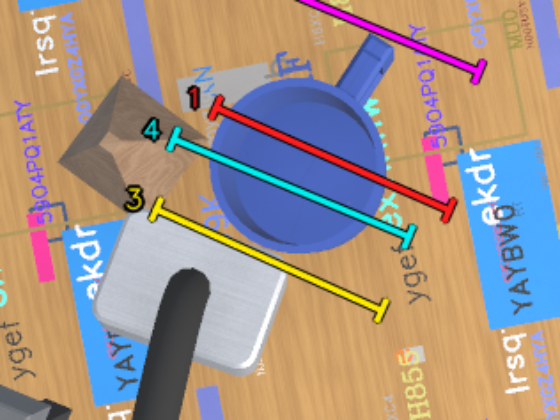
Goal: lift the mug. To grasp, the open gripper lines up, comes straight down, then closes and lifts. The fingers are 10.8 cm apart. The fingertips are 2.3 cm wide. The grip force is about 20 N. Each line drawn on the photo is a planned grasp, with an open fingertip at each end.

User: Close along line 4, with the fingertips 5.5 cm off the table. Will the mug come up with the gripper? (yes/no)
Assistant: yes
